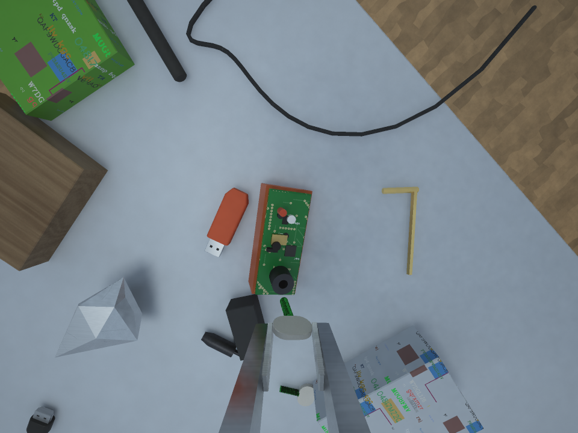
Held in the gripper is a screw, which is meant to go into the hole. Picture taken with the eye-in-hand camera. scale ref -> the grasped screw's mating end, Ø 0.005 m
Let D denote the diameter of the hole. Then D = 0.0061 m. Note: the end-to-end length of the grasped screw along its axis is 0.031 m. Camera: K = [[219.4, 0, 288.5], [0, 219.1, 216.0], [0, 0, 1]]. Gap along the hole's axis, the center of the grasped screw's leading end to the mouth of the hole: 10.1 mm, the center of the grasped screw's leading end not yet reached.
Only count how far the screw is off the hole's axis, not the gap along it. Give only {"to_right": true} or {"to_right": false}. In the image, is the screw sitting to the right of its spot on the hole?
{"to_right": false}
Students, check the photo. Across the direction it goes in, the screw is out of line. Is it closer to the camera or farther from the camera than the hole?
Farther
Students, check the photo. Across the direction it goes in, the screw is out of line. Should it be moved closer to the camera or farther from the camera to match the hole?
Closer
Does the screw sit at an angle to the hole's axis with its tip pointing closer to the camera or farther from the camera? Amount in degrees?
0.6° farther
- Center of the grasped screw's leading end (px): [283, 300]
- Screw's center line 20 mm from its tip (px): [290, 322]
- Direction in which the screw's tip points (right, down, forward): [-0.21, -0.20, 0.96]
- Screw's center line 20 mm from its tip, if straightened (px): [291, 322]
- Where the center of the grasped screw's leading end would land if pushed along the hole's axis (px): [280, 291]
